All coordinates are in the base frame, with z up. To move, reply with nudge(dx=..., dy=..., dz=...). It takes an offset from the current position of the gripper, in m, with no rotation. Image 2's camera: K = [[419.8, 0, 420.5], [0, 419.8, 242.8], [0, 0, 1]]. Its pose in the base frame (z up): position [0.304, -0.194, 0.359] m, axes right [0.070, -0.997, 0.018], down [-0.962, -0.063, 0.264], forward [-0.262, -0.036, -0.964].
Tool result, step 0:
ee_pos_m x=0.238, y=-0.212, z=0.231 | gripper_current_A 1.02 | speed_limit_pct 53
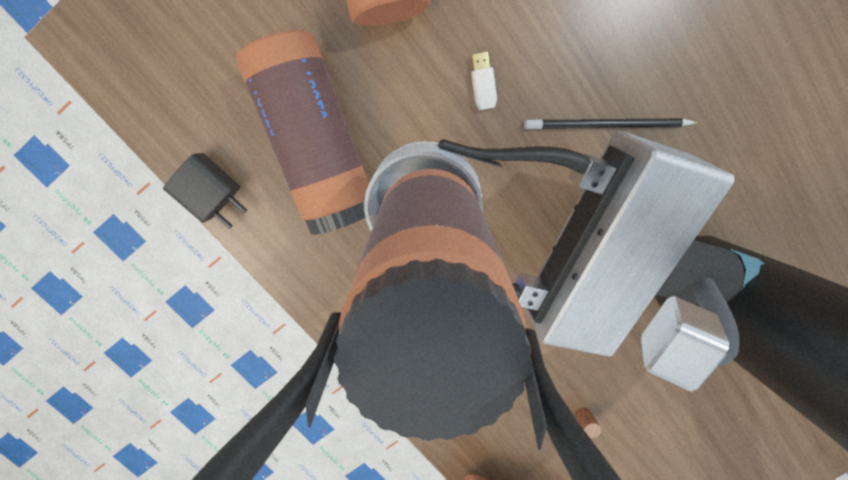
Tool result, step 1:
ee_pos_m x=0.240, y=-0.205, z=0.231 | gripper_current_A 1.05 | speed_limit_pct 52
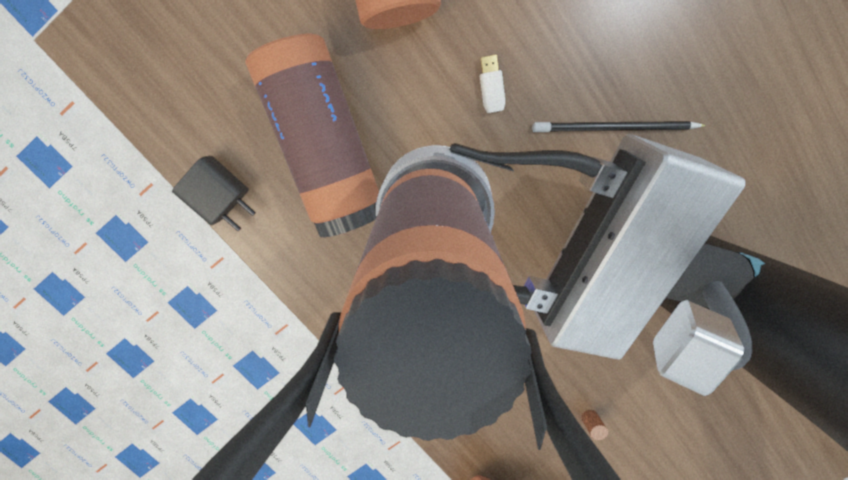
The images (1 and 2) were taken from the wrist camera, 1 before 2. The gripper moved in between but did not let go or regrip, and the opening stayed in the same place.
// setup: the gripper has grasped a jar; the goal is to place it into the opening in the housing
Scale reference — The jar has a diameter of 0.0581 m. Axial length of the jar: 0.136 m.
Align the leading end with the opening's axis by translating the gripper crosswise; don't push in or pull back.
nudge(dx=0.001, dy=-0.003, dz=0.000)
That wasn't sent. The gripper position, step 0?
x=0.238, y=-0.212, z=0.231
